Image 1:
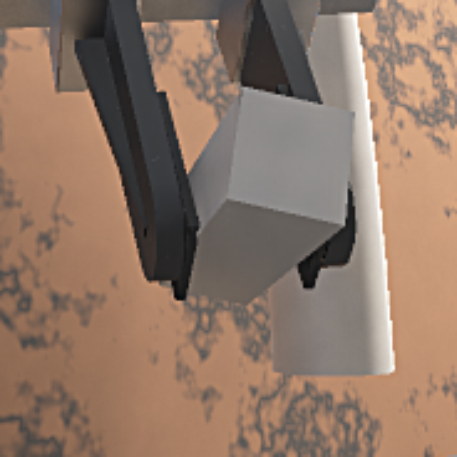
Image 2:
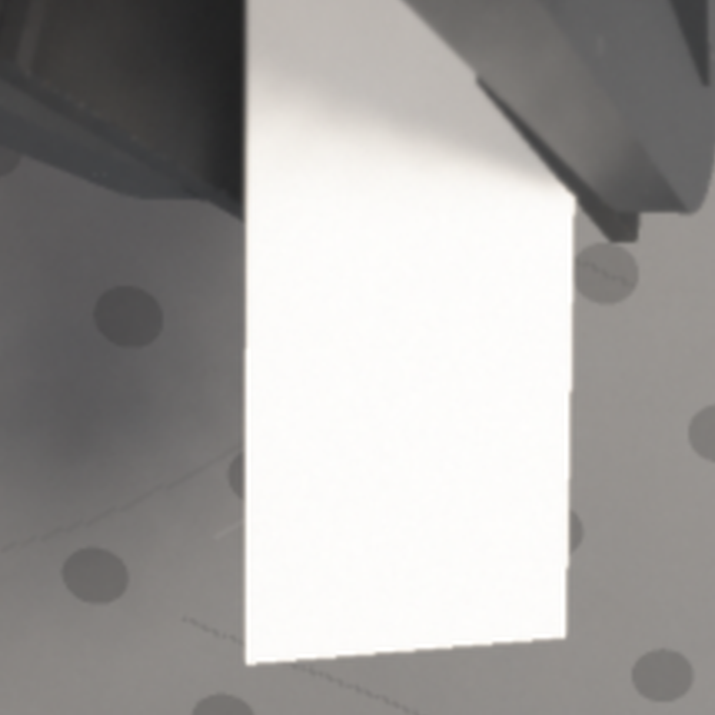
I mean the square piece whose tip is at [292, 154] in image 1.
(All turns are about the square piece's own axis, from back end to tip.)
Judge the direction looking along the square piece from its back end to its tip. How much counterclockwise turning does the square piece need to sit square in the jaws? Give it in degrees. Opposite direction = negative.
-16.9

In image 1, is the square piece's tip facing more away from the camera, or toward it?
toward

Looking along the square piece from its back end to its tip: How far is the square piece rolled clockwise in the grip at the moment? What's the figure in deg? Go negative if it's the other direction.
-16.9

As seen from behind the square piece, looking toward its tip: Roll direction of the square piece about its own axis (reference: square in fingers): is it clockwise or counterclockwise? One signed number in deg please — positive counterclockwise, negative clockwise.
16.9

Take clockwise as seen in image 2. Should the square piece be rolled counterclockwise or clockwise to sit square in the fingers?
clockwise
